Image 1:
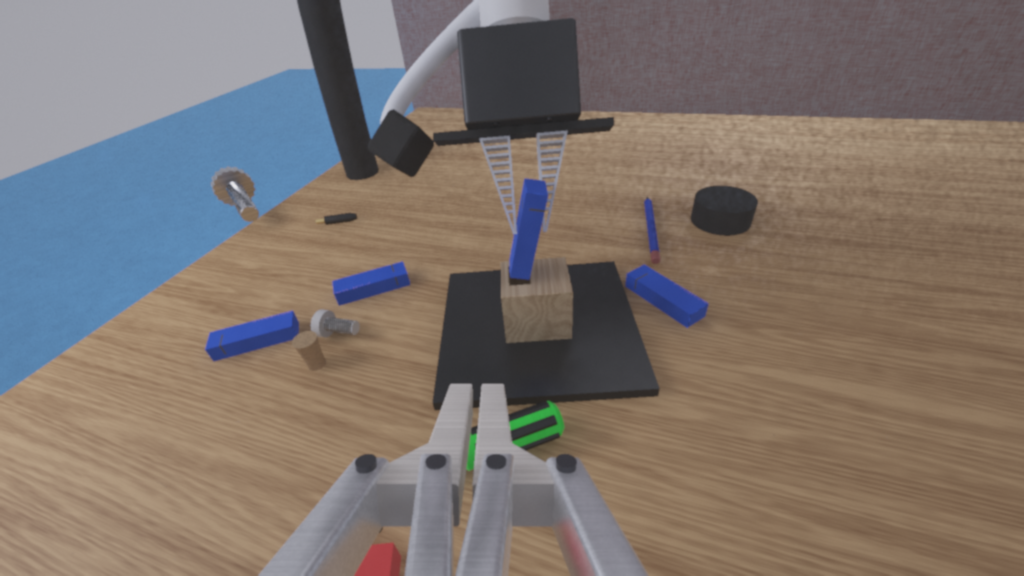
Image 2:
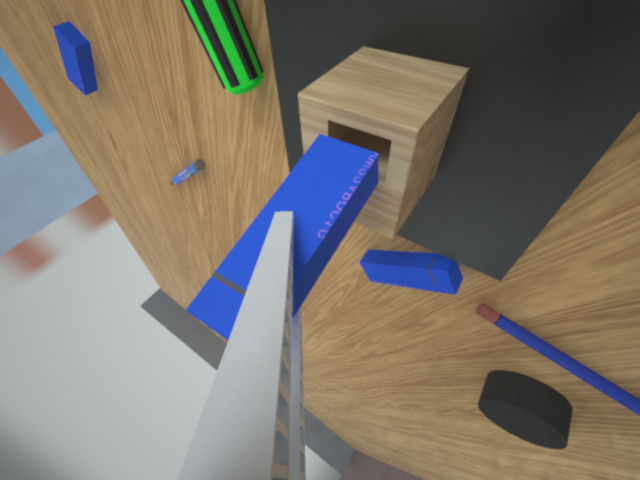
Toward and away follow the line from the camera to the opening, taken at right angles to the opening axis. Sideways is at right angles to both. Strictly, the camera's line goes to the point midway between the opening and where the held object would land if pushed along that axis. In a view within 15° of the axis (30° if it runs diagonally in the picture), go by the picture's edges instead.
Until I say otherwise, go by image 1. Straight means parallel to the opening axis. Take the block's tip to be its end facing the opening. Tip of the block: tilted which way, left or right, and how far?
13.0° to the left
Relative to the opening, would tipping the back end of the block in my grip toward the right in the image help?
No
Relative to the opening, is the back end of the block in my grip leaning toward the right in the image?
Yes
